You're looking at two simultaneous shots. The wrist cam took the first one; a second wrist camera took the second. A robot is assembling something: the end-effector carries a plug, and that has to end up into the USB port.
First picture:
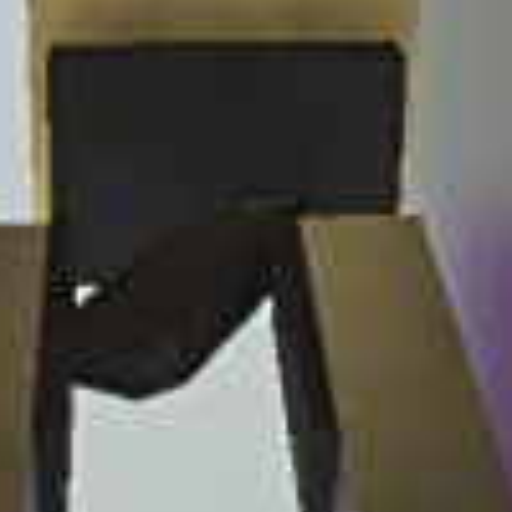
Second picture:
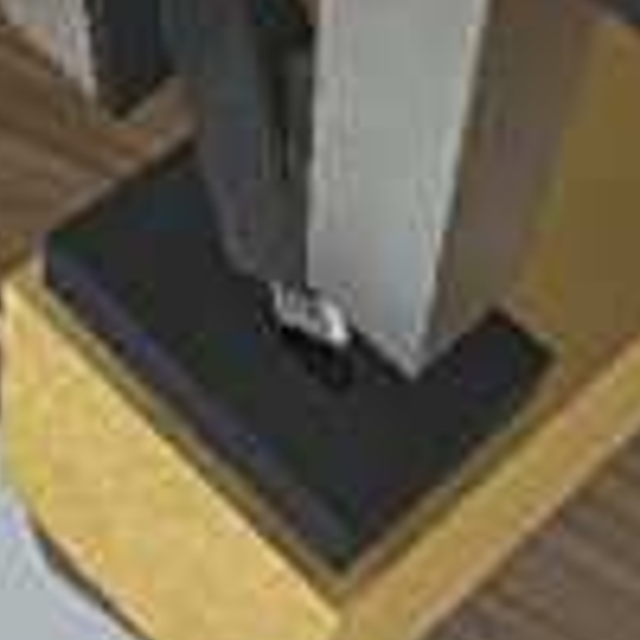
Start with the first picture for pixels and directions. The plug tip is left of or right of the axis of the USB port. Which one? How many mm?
left, 1 mm
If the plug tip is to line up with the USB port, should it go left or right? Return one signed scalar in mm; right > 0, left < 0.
1
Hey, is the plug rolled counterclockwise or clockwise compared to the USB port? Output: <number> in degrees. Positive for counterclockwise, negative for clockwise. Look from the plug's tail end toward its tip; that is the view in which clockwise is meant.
1
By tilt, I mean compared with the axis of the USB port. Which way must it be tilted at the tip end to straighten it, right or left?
left
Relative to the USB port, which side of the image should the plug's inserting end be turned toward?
Left
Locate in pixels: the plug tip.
[267, 216]
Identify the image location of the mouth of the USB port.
[272, 203]
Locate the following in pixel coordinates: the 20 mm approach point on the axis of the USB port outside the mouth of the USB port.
[290, 277]
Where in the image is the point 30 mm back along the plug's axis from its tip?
[148, 327]
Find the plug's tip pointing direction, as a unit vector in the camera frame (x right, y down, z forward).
[0.51, -0.29, 0.81]
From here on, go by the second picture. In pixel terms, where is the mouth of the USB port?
[316, 354]
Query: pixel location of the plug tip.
[315, 325]
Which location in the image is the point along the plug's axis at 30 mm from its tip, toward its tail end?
[241, 44]
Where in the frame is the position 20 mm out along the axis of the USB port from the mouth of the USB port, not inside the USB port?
[352, 229]
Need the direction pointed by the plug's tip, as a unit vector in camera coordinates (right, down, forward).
[0.22, 0.83, 0.51]
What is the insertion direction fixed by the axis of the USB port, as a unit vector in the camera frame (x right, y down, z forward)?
[-0.12, 0.63, 0.77]
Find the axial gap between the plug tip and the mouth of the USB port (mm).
4 mm
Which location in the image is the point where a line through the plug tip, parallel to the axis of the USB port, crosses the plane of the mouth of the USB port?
[309, 347]
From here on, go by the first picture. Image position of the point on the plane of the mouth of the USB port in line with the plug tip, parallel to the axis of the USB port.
[264, 203]
